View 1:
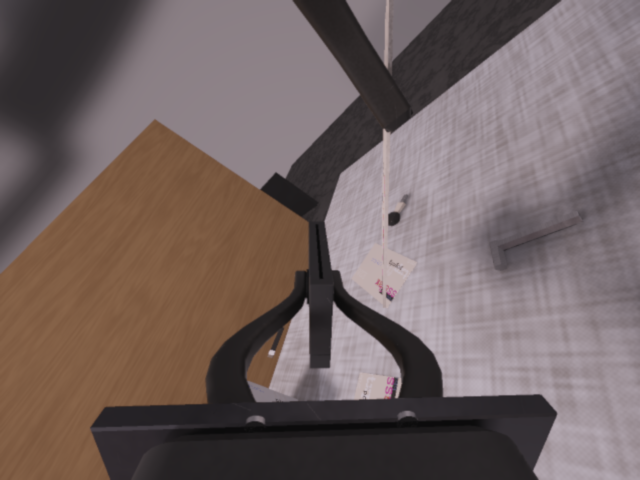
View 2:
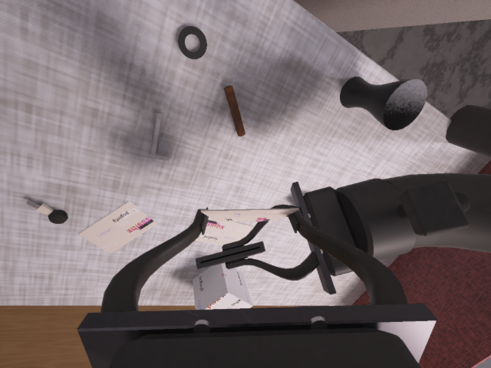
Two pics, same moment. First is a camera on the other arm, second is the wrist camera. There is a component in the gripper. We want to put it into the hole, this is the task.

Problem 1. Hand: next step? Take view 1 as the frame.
Swing the component's tail end 5 deg right, pivoting on its tip. Turn it 13 deg counterclockwise, as seen from its tail end. Move the component 28.4 mm left and 16.3 mm away from the camera. Then slide it straight in.
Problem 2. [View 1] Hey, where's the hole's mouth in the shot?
(318, 246)
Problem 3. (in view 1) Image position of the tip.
(383, 264)
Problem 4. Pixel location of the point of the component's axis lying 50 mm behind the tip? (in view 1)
(385, 134)
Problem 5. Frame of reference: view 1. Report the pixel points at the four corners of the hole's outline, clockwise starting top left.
(315, 224), (318, 224), (323, 278), (319, 278)
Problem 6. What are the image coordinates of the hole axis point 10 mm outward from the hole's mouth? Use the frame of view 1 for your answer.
(319, 227)
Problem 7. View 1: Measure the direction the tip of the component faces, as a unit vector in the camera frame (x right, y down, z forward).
[0.08, 0.89, 0.44]
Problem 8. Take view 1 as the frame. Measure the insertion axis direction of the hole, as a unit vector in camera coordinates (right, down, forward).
[-0.02, 0.90, 0.44]
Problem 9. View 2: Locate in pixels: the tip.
(246, 221)
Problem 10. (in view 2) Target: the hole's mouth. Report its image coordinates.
(230, 254)
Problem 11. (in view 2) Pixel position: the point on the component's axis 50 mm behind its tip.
(248, 216)
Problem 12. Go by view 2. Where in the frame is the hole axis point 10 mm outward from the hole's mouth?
(229, 254)
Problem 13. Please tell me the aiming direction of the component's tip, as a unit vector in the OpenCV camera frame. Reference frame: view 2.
[-0.02, 0.24, 0.97]
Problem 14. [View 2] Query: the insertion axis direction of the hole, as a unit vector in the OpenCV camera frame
[0.00, 0.32, 0.95]
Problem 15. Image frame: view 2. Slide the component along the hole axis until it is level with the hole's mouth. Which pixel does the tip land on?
(246, 221)
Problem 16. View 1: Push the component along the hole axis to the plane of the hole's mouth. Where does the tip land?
(382, 269)
